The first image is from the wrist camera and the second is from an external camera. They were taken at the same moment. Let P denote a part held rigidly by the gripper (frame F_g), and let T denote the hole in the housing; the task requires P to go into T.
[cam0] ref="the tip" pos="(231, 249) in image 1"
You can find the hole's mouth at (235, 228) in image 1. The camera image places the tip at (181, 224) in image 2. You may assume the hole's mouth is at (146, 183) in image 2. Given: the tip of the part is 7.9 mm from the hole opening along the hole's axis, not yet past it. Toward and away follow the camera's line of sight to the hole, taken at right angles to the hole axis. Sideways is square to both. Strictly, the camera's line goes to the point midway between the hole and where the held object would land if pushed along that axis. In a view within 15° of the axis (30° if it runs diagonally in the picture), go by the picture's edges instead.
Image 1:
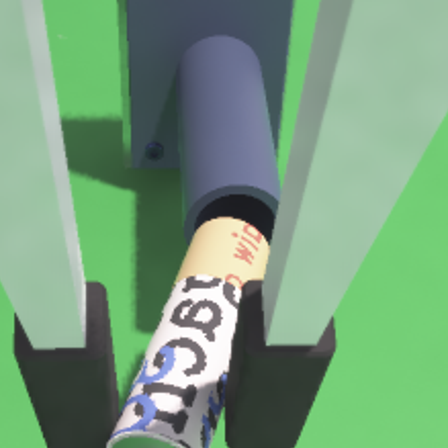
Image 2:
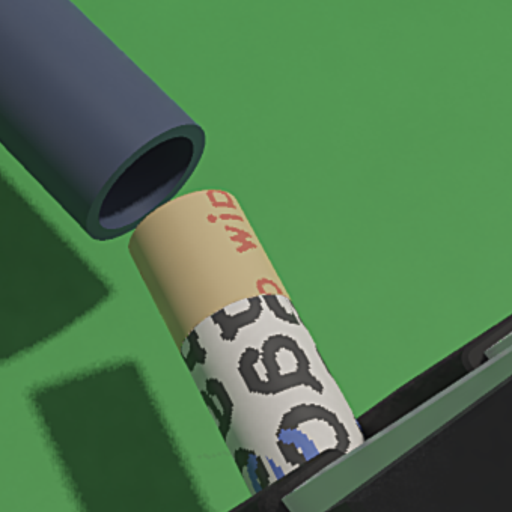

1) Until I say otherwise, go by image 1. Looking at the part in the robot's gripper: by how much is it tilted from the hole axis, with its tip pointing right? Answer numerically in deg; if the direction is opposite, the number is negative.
17
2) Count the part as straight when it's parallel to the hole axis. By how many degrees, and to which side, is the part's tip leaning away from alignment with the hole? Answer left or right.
17 degrees, right
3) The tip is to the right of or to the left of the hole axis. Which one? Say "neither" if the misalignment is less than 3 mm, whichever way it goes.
neither
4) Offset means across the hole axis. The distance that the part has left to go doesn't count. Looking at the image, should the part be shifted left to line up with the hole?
No
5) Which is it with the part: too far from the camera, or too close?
Too close to the camera, 1.6 mm.
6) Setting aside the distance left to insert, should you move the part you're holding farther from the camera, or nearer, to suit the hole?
Farther
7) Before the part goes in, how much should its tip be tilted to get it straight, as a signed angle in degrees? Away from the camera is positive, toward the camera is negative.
-3°
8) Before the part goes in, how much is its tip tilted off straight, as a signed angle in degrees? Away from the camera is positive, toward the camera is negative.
+3°
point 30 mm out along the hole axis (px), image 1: (247, 344)
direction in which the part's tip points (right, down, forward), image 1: [0.26, -0.74, 0.62]
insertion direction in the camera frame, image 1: [-0.03, -0.77, 0.64]
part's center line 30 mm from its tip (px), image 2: (289, 431)
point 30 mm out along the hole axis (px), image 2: (314, 351)
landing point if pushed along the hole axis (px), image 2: (139, 182)
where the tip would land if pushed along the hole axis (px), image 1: (228, 221)
